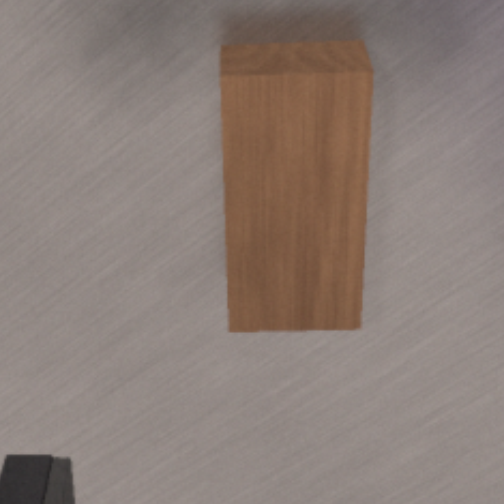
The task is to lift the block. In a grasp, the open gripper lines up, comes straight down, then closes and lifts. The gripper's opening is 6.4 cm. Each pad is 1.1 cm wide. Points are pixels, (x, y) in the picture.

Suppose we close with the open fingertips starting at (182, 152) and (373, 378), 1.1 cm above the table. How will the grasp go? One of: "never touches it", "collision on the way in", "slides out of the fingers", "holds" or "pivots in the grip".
slides out of the fingers
